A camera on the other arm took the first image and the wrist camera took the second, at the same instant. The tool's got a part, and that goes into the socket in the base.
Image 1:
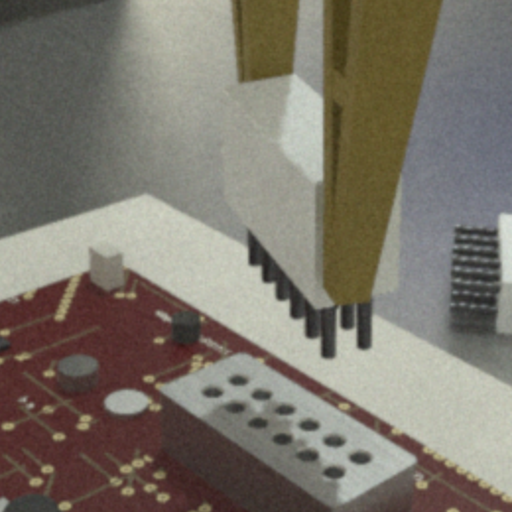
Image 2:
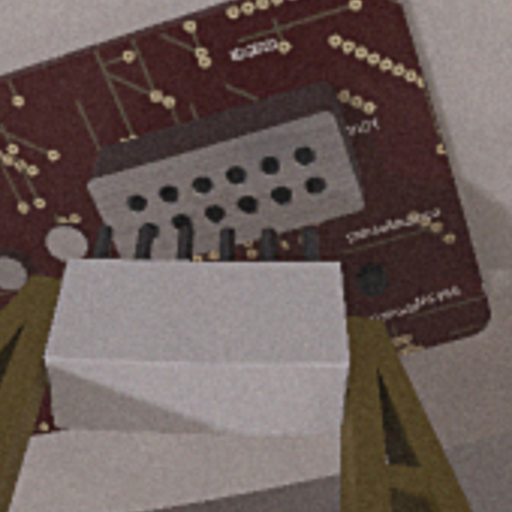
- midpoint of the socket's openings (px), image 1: (283, 423)
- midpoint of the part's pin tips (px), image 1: (306, 302)
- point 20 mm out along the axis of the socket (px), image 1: (288, 299)
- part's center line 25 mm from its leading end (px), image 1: (304, 134)
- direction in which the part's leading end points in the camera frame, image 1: [0.02, 0.85, 0.53]
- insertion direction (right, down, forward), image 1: [-0.04, 0.88, 0.48]
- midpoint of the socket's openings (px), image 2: (225, 196)
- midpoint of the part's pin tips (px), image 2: (207, 248)
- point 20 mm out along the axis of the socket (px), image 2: (215, 276)
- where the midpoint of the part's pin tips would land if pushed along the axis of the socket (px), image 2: (217, 176)
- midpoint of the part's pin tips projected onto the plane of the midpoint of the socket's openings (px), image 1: (301, 414)
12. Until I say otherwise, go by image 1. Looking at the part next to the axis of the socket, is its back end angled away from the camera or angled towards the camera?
towards
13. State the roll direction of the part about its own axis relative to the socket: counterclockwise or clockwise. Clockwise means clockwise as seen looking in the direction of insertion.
clockwise
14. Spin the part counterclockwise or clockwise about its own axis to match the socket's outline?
counterclockwise
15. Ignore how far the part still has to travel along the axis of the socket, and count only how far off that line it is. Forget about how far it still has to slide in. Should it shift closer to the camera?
Yes
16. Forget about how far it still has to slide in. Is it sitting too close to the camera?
No
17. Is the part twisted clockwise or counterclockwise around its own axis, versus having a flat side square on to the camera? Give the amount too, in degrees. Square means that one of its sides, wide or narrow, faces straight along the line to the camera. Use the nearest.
counterclockwise, 23 degrees
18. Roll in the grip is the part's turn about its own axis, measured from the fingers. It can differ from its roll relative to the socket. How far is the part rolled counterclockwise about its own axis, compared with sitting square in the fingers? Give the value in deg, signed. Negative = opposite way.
6
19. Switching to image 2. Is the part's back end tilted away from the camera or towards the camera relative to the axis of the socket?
away
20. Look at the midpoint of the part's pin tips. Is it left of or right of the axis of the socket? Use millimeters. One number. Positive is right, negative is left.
-1.4
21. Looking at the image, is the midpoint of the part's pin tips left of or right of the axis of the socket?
left
